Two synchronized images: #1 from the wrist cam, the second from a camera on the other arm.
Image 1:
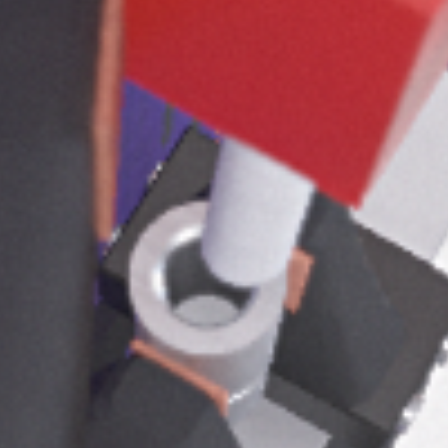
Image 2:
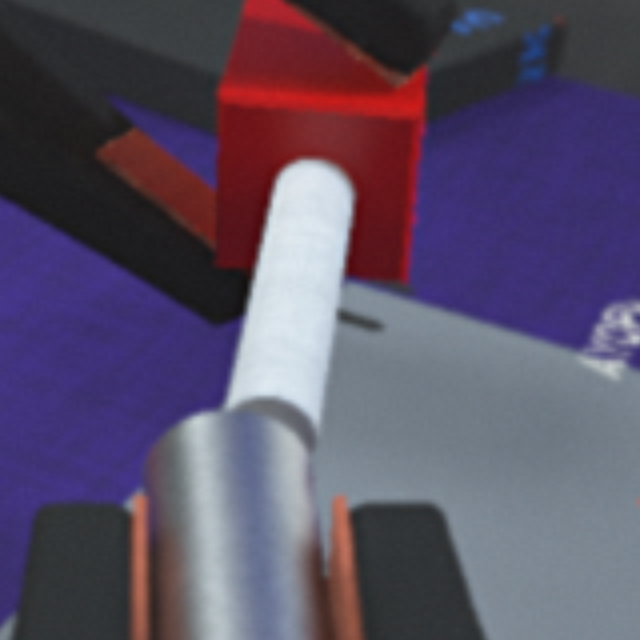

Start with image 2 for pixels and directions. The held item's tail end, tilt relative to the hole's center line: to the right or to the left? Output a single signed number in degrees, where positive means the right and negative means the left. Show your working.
Tip at [269, 434]
50 mm back along its center line: [334, 85]
If it were straight, that would be at [224, 71]
The difference has a component of 108.1 px to the right
At about 11.68 px/mm, that's 108.1 / 11.68 = 9.3 mm
Its tail end leans asin(9.3 / 50) = 11° that way, so its tip points to the left
Answer: 11
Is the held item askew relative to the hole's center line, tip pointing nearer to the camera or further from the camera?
Nearer
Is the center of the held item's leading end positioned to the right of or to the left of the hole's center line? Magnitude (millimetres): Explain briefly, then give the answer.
Tip at [269, 434], hole at [226, 478]
Gap along the axis ≈ 2.9 mm
Pushed straight in, it lands at [272, 462]
Its miss has a component of 47.0 px to the right
Scale that way ≈ 15.95 px/mm
Offset = 47.0 / 15.95 = 2.9 mm
Answer: Right, 2.9 mm
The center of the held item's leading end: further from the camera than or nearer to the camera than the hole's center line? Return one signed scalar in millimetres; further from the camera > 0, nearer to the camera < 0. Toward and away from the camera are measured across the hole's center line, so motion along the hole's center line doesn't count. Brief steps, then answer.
Tip at [269, 434], hole at [226, 478]
Gap along the axis ≈ 2.9 mm
Pushed straight in, it lands at [272, 462]
Its miss has a component of 11.1 px nearer to the camera
Scale that way ≈ 12.29 px/mm
Offset = 11.1 / 12.29 = 0.9 mm
Answer: -0.9
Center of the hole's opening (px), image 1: [208, 277]
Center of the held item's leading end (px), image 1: [245, 243]
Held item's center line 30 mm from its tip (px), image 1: [300, 45]
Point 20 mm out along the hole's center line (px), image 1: [209, 215]
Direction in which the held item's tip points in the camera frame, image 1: [-0.09, 0.59, 0.80]
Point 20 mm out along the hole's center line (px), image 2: [210, 299]
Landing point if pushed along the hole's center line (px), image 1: [244, 252]
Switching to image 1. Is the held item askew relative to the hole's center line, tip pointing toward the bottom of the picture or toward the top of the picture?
Down
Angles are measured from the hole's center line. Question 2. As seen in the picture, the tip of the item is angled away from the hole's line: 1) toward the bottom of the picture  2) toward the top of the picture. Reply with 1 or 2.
1
